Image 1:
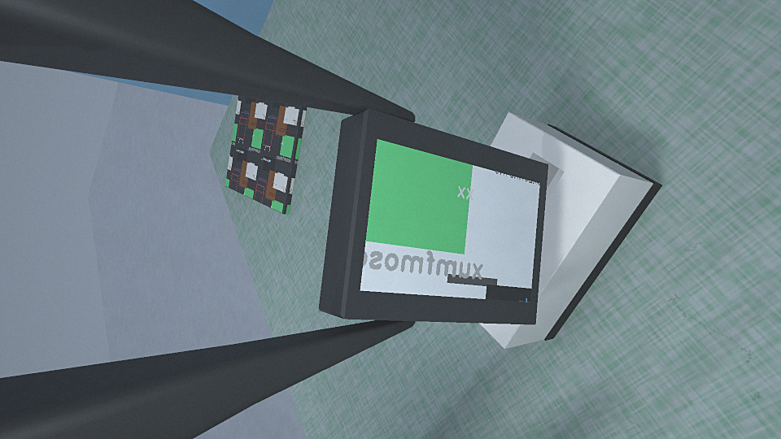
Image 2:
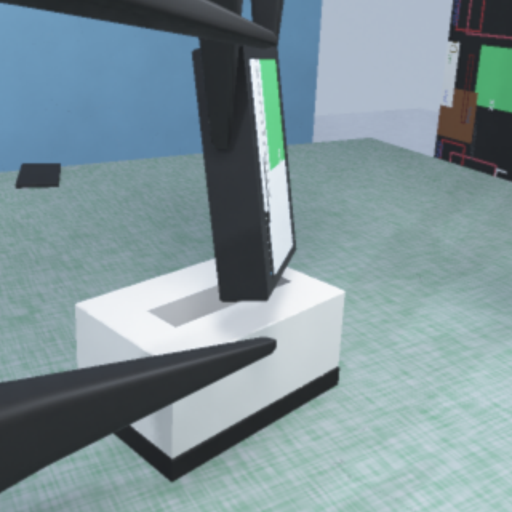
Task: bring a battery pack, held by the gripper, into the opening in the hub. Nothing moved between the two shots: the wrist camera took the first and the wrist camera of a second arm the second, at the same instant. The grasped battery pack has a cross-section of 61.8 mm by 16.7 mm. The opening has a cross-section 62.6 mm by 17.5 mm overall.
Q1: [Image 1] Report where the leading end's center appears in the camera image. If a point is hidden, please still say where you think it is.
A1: (526, 243)
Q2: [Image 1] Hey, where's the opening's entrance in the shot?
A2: (511, 223)
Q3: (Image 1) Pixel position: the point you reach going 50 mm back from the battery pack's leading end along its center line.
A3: (427, 226)
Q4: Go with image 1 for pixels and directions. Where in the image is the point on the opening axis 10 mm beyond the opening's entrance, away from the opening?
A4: (498, 222)
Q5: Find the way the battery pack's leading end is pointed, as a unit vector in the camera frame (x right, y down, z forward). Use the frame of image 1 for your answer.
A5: [0.83, 0.14, 0.54]
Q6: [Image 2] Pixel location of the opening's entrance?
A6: (223, 295)
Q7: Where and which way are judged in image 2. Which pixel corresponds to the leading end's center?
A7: (262, 274)
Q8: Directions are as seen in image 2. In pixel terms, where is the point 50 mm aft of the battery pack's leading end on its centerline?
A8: (248, 141)
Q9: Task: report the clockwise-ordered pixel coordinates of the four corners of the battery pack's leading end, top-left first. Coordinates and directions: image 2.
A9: (259, 253), (294, 252), (266, 301), (223, 302)
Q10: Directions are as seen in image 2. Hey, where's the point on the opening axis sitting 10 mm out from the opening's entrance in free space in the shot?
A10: (224, 272)
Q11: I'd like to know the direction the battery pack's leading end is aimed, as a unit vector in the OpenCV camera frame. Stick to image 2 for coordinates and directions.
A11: [0.10, 0.98, 0.16]
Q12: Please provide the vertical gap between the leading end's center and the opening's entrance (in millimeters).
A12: 15 mm
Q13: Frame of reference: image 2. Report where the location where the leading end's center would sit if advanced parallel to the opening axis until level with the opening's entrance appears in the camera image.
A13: (260, 310)
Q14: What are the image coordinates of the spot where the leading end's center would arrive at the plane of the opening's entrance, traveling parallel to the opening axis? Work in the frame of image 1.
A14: (545, 243)
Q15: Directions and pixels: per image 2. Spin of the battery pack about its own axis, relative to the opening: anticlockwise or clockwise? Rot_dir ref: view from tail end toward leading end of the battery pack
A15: anticlockwise
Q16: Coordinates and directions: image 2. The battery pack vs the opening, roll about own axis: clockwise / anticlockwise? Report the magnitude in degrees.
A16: anticlockwise, 33°
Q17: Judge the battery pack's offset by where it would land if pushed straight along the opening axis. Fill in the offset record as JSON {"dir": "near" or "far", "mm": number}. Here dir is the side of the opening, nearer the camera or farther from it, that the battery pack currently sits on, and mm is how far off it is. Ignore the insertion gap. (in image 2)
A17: {"dir": "near", "mm": 12}
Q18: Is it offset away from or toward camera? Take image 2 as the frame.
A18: Toward
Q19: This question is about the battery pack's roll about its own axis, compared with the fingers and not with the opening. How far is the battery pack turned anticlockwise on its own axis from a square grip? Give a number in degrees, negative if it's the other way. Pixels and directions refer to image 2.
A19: 1
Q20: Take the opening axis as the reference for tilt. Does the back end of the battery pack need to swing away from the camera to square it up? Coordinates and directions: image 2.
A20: No
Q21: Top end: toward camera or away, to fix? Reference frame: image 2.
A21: toward
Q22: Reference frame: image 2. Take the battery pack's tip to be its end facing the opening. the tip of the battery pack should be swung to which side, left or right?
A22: left
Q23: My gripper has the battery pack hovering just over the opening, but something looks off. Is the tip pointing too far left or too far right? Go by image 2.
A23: Too far right.
